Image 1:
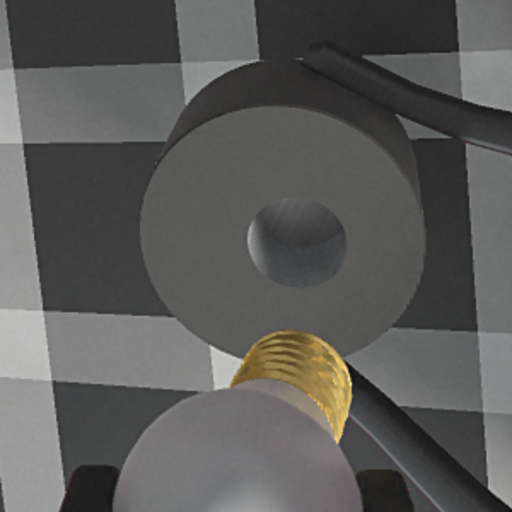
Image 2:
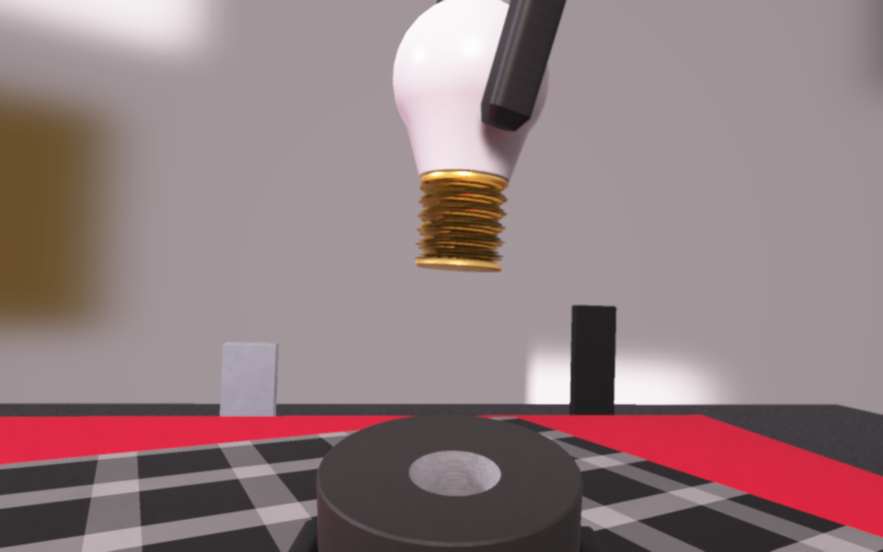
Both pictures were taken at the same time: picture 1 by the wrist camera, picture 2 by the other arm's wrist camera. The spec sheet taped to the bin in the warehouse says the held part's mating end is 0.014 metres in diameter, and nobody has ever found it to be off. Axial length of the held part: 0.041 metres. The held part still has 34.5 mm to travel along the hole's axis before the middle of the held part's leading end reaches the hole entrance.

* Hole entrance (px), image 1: [297, 243]
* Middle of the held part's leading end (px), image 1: [297, 380]
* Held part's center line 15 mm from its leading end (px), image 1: [270, 444]
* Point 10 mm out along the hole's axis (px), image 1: [293, 274]
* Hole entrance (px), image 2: [454, 471]
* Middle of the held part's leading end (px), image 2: [458, 269]
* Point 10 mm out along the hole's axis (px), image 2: [455, 414]
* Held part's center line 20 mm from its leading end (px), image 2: [466, 141]
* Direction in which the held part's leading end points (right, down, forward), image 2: [-0.07, 1.00, -0.03]
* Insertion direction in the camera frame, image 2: [-0.01, 0.99, 0.15]
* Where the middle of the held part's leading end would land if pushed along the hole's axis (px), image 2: [454, 478]
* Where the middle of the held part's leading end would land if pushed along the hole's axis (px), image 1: [309, 249]
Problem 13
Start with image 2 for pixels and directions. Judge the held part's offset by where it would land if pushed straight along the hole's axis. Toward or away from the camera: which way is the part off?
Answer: Toward the camera
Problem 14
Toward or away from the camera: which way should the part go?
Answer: Away from the camera
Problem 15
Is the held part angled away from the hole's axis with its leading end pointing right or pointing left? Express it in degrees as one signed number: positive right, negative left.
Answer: -3
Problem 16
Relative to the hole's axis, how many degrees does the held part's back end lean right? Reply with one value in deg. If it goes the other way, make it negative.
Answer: 3
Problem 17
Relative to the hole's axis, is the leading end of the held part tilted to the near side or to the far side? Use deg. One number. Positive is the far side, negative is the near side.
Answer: -10
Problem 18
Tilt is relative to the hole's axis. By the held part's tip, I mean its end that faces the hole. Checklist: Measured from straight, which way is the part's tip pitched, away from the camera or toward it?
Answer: The tip is pitched 10° toward the camera.
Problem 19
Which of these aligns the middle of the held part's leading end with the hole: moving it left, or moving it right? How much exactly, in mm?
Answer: 0.1 mm left
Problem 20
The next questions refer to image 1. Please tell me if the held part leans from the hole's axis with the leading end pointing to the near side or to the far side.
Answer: Far side
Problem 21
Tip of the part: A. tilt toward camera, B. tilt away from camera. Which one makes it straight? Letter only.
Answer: A
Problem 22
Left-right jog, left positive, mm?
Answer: 2.0 mm
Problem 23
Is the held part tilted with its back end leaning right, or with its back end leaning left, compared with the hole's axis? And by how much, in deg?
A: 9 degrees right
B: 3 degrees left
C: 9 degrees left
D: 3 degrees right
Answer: C
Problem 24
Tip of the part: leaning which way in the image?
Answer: Right
